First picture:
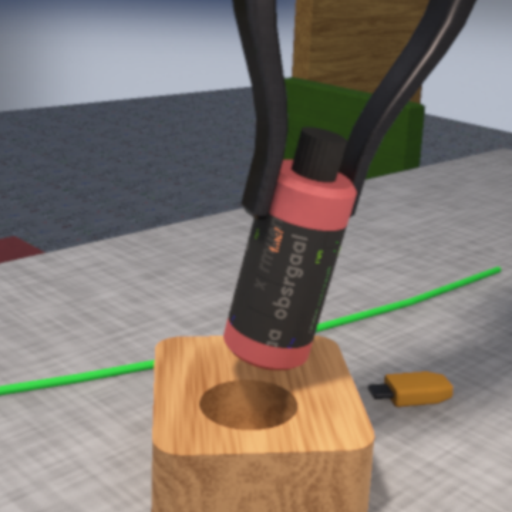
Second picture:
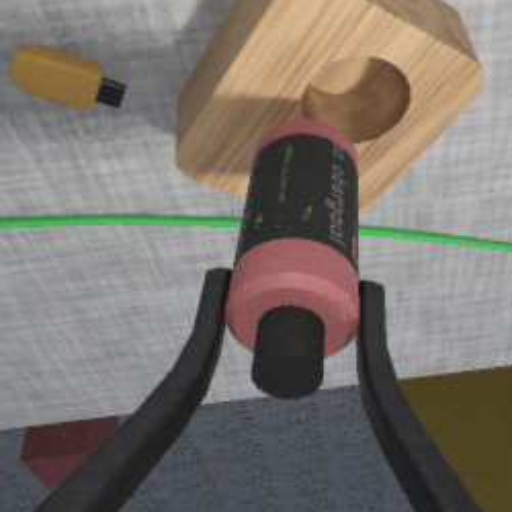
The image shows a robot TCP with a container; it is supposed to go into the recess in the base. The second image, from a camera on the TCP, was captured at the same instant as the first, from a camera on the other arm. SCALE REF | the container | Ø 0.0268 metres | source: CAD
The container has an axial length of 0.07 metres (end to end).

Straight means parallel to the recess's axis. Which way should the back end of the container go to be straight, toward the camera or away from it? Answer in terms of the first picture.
Away from the camera, by 2°.
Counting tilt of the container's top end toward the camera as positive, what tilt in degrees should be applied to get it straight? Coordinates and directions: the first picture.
-2°
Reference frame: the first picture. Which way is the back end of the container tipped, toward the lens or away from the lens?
Toward the lens
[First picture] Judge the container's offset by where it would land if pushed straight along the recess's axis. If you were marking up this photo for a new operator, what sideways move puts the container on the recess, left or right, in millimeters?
Left, 3.9 mm
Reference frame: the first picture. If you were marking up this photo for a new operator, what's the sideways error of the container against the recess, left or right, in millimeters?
Right, 3.9 mm
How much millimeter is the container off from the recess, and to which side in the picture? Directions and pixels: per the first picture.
3.9 mm to the right
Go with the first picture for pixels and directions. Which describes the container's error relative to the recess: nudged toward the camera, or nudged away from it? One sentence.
It's nudged away from the camera.
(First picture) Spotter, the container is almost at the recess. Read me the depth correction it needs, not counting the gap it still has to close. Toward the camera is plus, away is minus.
+17.0 mm
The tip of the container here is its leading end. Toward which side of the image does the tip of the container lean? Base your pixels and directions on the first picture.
Left
